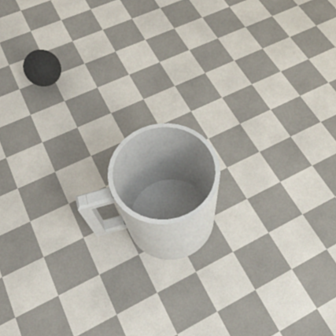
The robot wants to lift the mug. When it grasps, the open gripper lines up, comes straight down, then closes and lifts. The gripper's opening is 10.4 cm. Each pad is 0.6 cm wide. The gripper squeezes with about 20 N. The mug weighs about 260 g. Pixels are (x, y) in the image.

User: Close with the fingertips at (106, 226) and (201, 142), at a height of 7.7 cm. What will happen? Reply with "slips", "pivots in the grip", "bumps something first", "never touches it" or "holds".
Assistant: holds
